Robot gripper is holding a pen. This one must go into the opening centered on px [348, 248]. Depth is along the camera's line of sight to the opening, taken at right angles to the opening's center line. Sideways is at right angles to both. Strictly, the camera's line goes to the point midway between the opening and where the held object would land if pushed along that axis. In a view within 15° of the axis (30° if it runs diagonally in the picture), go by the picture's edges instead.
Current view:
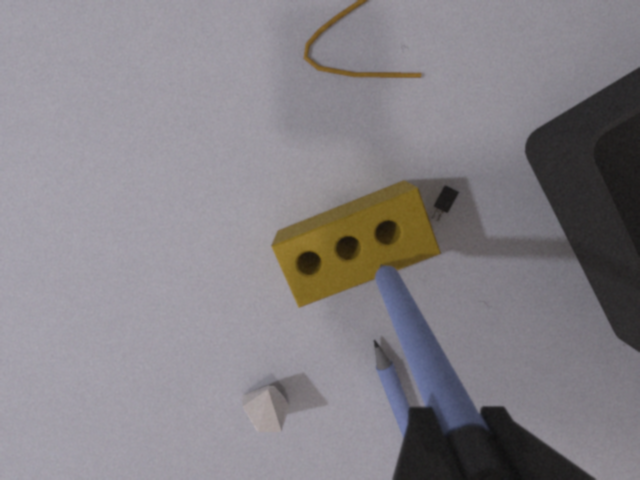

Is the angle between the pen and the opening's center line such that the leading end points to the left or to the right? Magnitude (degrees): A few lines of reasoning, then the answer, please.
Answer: Leading end at (381, 265)
50 mm back along its center line: (400, 305)
If it were straight, that would be at (399, 303)
The difference has a component of 0.1 px to the right
At about 2.64 px/mm, that's 0.1 / 2.64 = 0.0 mm
Its rear end leans asin(0.0 / 50) = 0° that way
=> 0°
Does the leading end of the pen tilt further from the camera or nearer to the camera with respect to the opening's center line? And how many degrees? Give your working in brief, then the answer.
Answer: If it were straight, the pen would be seen about 19° from end-on
It's seen about 20° from end-on
Its rear end leans 20 - 19 = 1° further from the camera, so its leading end points nearer to the camera
=> 1° nearer
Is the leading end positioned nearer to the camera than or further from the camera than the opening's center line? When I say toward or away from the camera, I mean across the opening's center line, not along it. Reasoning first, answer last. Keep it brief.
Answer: Leading end at (381, 265), opening at (348, 248)
Gap along the axis ≈ 2.1 mm
Pushed straight in, it lands at (380, 263)
Its miss has a component of 25.7 px further from the camera
Scale that way ≈ 1.93 px/mm
Offset = 25.7 / 1.93 = 13.3 mm
=> further
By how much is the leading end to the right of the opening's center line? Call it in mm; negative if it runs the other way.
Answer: 12.1
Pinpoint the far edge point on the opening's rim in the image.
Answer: (352, 259)
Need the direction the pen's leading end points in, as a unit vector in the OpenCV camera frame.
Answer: [-0.01, -0.25, 0.97]
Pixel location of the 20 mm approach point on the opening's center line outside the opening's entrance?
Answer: (351, 259)
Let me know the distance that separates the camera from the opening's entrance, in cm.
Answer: 21.4 cm
